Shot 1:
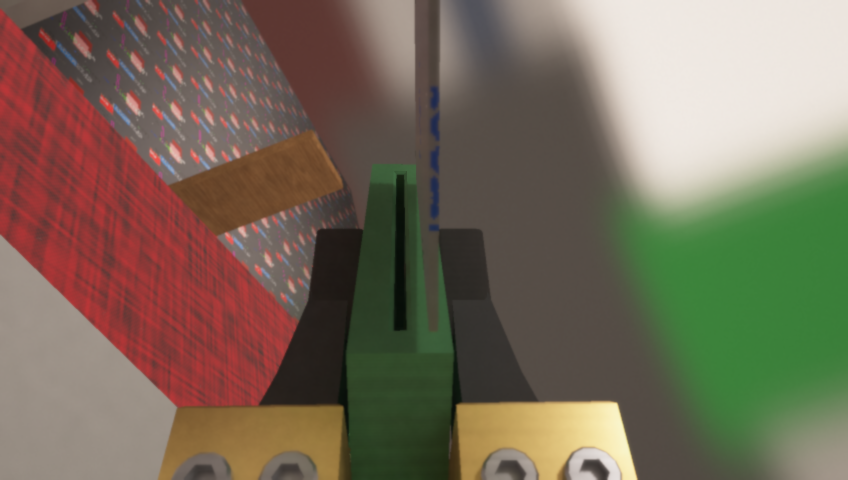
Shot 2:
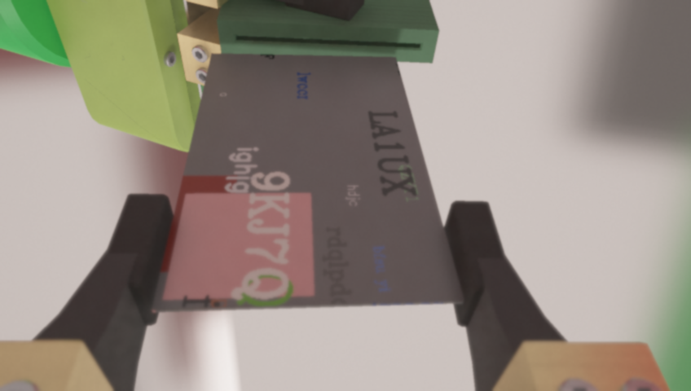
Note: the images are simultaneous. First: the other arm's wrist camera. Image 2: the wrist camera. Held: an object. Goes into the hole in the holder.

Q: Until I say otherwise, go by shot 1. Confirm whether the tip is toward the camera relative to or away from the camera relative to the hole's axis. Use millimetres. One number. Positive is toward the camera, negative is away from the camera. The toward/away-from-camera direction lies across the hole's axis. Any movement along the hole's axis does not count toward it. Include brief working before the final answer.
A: Shot 1: tip at (423, 231), hole at (400, 228)
Shot 2: tip at (305, 56), hole at (329, 42)
Let g be the gap along the axis, d the offset away from shot 1's camera, and s the offset to the right in shot 1
s ≈ 3.3 mm
In shot 1 it looks -0.4 mm out along the axis: 0.92 g + 0.39 d - 0.01 s = -0.4
In shot 2 it looks -7.1 mm across the axis (right is positive): 1.0 d - 0.07 s = -7.1
Solving: g = 2.5 mm, d = -6.9 mm
Final answer: 6.9
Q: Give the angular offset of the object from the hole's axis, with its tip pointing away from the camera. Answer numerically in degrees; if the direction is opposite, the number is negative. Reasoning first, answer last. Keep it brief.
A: Tip at (423, 231)
20 mm back along its center line: (423, 81)
If it were straight, that would be at (426, 82)
The difference has a component of 1.2 px away from the camera
At about 1.44 px/mm, that's 1.2 / 1.44 = 0.8 mm
Its back end leans asin(0.8 / 20) = 2° that way, so its tip points toward the camera
Final answer: -2
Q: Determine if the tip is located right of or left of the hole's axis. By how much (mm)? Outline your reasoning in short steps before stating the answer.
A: Tip at (423, 231), hole at (400, 228)
Gap along the axis ≈ 2.5 mm
Pushed straight in, it lands at (423, 248)
Its miss has a component of 23.4 px right
Scale that way ≈ 6.98 px/mm
Offset = 23.4 / 6.98 = 3.4 mm
Final answer: Right, 3.4 mm
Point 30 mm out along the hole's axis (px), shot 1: (400, 13)
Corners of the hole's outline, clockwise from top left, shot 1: (396, 173), (404, 173), (406, 323), (393, 323)
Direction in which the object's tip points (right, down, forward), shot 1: [0.00, 0.93, 0.37]
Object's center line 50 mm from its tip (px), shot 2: (308, 169)
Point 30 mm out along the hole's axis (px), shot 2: (330, 102)
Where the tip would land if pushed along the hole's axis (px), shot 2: (305, 51)
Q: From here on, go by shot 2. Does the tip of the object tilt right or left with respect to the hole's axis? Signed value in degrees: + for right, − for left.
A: -2
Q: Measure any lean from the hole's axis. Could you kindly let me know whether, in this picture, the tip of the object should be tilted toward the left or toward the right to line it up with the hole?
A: The tip should be tilted toward the right.
